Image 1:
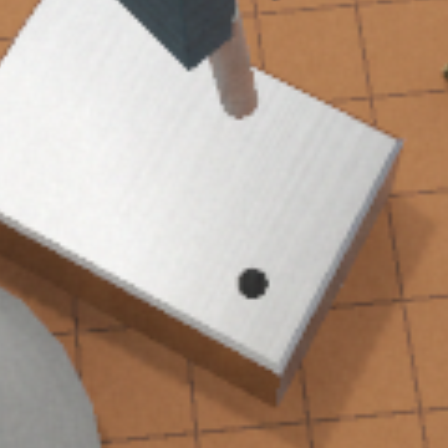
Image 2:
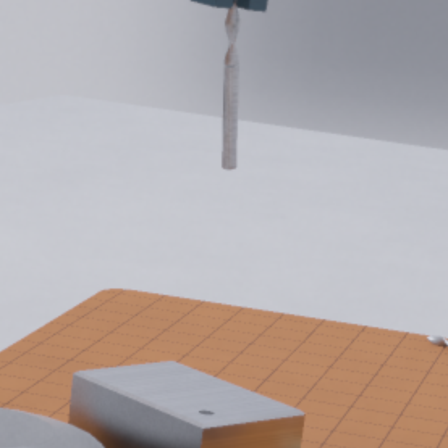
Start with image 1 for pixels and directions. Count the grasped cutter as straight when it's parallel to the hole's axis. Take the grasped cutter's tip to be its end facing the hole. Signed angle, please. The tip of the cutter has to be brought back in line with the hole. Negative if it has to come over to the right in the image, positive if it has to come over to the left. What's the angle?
5°
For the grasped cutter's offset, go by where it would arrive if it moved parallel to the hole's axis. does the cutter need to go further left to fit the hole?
no
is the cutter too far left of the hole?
yes
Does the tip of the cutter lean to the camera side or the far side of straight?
It leans to the far side, by 4°.
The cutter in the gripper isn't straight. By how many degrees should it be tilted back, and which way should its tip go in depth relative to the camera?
4°, tip toward the camera
